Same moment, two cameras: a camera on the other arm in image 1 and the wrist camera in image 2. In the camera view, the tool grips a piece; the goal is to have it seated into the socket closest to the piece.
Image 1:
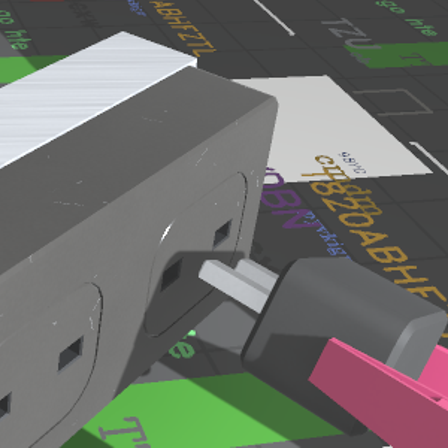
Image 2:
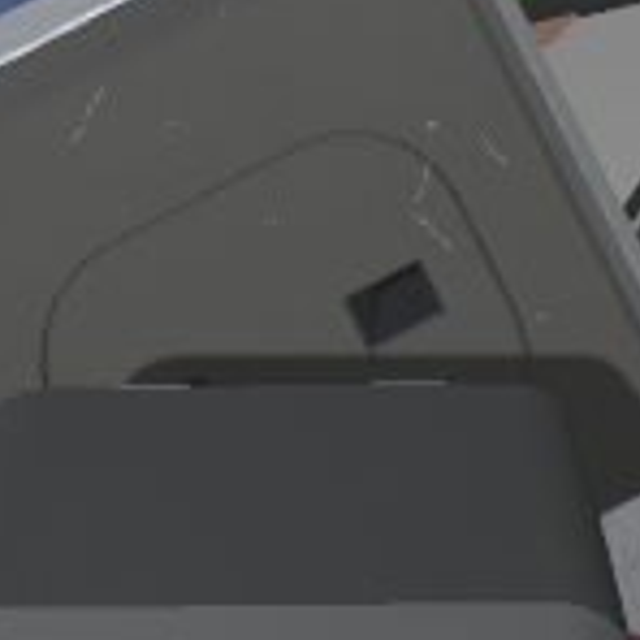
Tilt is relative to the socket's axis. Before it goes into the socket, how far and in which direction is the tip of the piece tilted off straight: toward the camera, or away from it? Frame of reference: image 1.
2.9° toward the camera

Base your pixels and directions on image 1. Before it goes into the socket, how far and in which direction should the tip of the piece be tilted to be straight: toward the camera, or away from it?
2.9° away from the camera

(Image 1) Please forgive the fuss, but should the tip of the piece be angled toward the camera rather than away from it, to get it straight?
No

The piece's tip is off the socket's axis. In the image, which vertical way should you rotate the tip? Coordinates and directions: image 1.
Down

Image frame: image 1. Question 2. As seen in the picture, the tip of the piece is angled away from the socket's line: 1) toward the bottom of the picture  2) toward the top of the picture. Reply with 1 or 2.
2

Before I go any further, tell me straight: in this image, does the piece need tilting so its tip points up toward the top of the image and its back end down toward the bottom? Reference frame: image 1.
No
